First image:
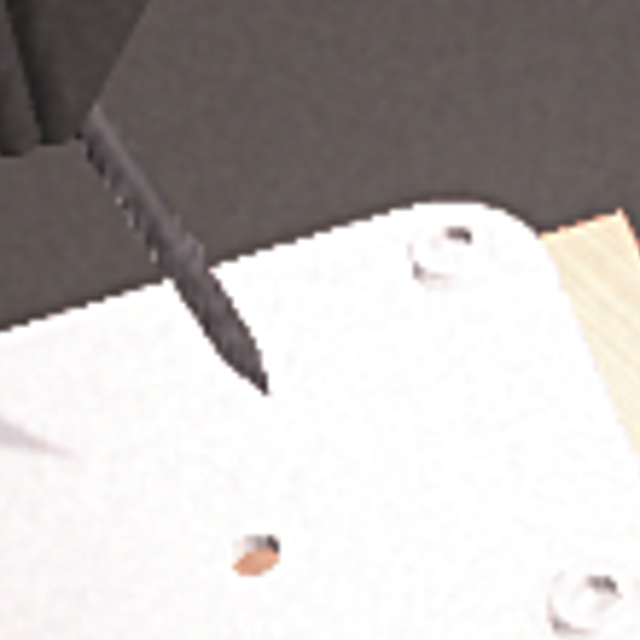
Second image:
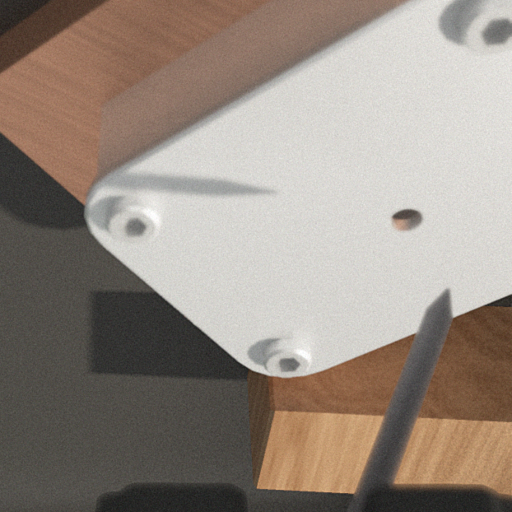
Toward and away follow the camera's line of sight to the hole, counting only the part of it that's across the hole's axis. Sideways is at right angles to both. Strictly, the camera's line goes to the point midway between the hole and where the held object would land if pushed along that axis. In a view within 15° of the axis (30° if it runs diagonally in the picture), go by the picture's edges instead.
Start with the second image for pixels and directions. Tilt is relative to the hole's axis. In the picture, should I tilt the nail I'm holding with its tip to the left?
Yes
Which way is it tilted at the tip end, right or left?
right
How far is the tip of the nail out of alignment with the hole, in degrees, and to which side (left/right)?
21 degrees, right
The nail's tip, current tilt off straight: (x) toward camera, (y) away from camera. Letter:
y
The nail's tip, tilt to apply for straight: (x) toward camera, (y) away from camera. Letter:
x
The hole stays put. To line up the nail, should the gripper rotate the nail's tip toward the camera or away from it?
Rotate the tip 13° toward the camera.
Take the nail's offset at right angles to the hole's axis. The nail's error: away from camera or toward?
Toward the camera.
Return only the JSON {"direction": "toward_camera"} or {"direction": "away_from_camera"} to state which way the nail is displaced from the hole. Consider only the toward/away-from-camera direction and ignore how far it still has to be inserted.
{"direction": "toward_camera"}
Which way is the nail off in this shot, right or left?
It's off to the right.
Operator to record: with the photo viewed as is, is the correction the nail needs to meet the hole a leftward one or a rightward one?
Leftward
